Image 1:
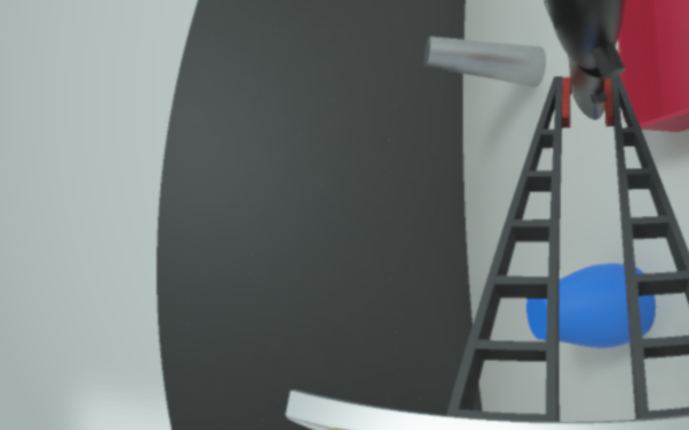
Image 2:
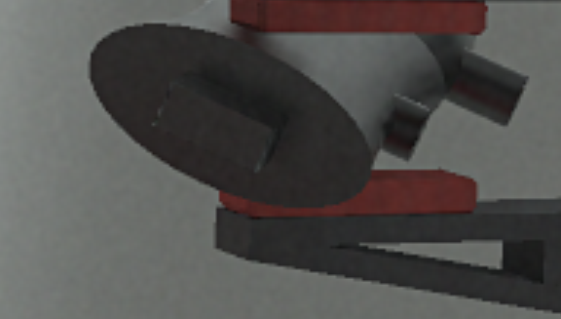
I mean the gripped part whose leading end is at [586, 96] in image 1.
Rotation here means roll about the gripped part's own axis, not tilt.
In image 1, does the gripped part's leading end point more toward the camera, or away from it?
Away
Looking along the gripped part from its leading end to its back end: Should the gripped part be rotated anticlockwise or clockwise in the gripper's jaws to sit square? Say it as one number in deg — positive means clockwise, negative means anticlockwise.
-21
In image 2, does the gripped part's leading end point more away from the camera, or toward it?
Toward
